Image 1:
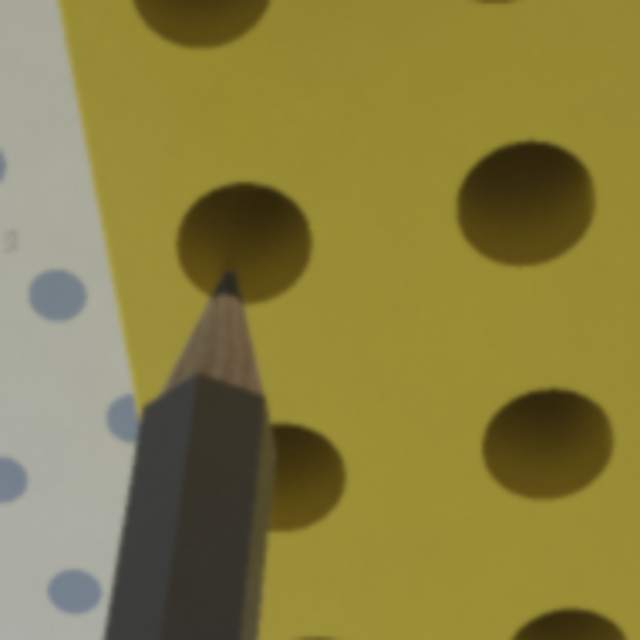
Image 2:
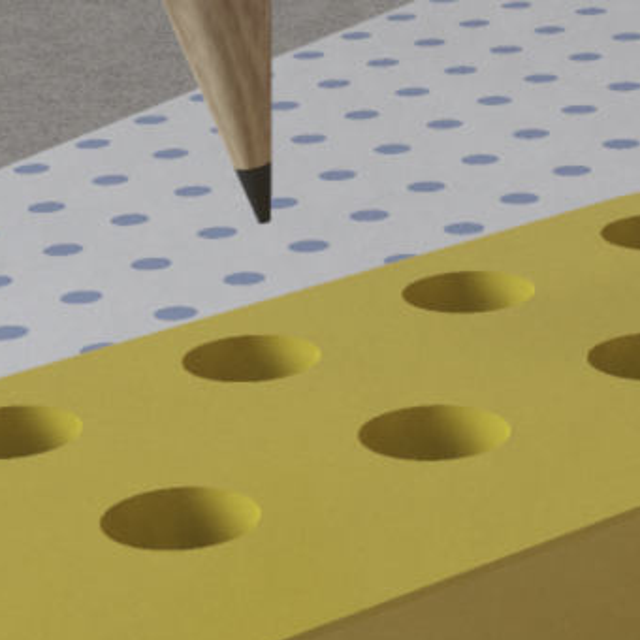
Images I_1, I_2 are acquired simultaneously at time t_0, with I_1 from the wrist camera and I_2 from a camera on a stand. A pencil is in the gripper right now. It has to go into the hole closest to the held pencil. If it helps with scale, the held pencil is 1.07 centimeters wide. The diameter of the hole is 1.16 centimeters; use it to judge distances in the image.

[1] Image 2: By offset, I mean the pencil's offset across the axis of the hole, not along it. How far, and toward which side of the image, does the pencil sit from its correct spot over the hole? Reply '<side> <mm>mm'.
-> right 2mm
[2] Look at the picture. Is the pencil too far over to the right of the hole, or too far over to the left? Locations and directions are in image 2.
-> right
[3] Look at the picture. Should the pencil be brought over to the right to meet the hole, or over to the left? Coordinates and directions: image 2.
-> left
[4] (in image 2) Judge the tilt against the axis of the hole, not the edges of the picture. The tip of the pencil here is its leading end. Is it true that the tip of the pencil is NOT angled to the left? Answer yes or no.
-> yes
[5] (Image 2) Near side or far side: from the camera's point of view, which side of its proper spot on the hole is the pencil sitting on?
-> Far side
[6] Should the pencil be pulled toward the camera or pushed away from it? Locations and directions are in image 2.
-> pulled
